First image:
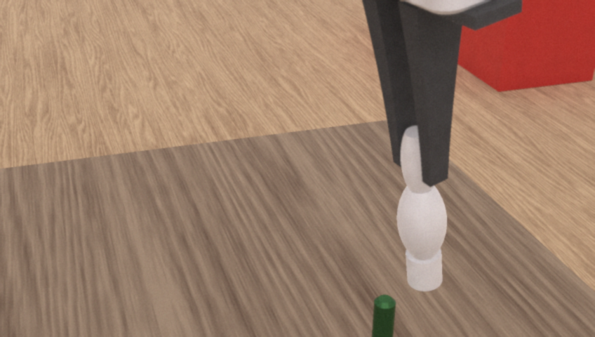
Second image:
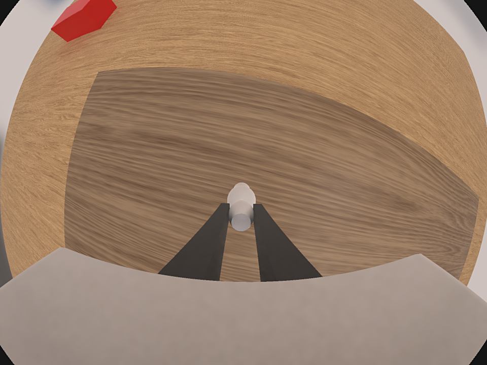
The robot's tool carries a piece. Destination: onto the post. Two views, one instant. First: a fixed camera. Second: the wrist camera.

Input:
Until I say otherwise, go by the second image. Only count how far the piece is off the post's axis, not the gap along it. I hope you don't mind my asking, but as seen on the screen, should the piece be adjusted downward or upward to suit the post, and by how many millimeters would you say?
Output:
Downward, 26.0 mm
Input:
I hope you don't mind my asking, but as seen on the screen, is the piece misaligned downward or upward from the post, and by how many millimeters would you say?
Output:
Upward, 26.0 mm
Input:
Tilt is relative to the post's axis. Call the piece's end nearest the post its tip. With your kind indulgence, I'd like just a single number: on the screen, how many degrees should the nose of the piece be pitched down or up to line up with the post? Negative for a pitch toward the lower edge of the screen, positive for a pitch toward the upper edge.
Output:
-10°
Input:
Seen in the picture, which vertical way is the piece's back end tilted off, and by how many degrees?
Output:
Down, 10°
